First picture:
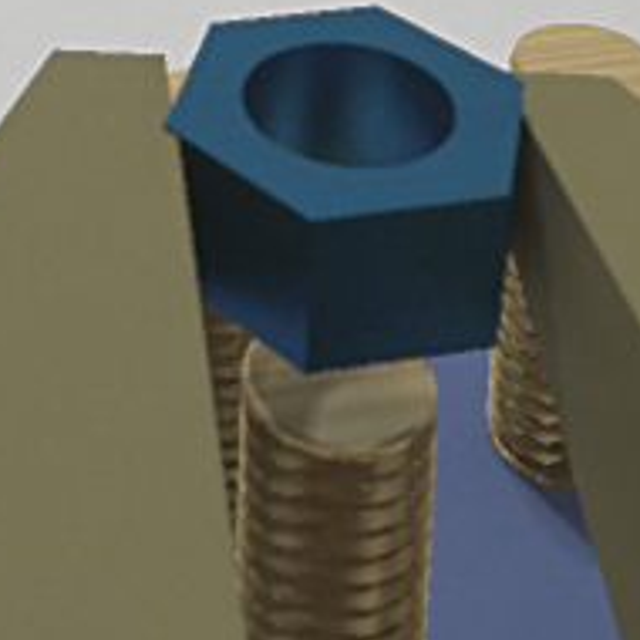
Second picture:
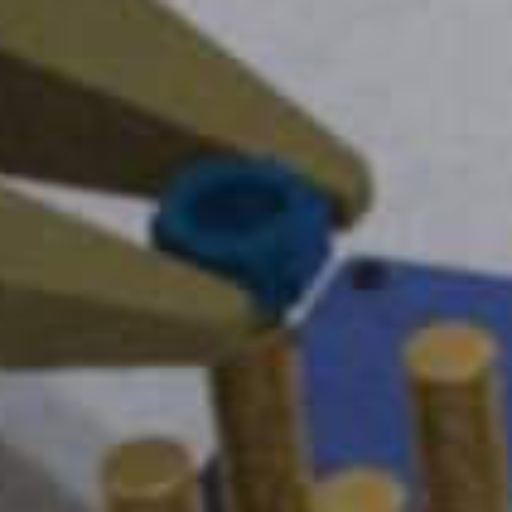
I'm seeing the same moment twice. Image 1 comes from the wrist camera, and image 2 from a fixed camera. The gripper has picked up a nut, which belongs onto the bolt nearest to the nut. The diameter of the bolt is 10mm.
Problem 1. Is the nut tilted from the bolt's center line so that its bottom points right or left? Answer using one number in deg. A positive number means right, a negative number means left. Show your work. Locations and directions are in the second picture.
Bottom at (246, 272)
10 mm back along its center line: (234, 194)
If it were straight, that would be at (235, 193)
The difference has a component of 0.6 px left
At about 9.83 px/mm, that's 0.6 / 9.83 = 0.1 mm
Its upper end leans asin(0.1 / 10) = 1° that way, so its bottom points right
Final answer: 1
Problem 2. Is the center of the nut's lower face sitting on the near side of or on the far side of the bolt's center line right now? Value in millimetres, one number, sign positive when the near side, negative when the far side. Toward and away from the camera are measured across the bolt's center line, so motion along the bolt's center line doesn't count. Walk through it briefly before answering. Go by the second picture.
The second picture: bottom at (246, 272), bolt at (244, 318)
The first picture: bottom at (340, 250), bolt at (338, 373)
Let g be the gap along the axis, d the offset away from the second picture's camera, and s the offset to the right in the second picture
s ≈ 0.9 mm
In the second picture it looks 4.7 mm out along the axis: 0.81 g + 0.59 d = 4.7
In the first picture it looks 5.5 mm out along the axis: 0.75 g - 0.5 d + 0.43 s = 5.5
Solving: g = 6.3 mm, d = -0.7 mm
Final answer: 0.7
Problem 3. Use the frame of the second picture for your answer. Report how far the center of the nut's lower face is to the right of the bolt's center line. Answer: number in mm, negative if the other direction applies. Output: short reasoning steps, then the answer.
Bottom at (246, 272), bolt at (244, 318)
Gap along the axis ≈ 6.4 mm
Pushed straight on, it lands at (253, 321)
Its miss has a component of 8.2 px right
Scale that way ≈ 9.66 px/mm
Offset = 8.2 / 9.66 = 0.8 mm
Final answer: 0.8
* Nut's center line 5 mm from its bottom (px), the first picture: (344, 164)
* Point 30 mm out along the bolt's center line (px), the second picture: (211, 81)
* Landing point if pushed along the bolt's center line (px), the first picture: (336, 357)
